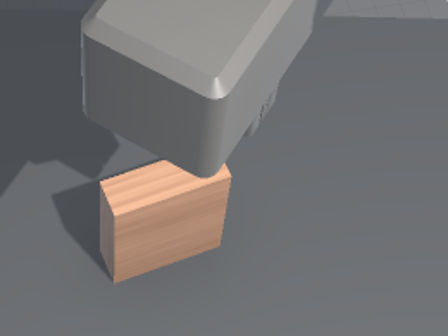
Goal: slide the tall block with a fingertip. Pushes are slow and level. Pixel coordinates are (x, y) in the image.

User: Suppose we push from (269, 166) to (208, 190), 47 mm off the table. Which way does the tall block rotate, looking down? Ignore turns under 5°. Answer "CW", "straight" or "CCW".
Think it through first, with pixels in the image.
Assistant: In the image, it goes mostly left.
The center of mass is at (162, 215). Projected to the push's height, it's at (163, 207).
The push's line passes through the center of mass.
Pushing left, through the center of mass, slides it with almost no turn.
Answer: straight
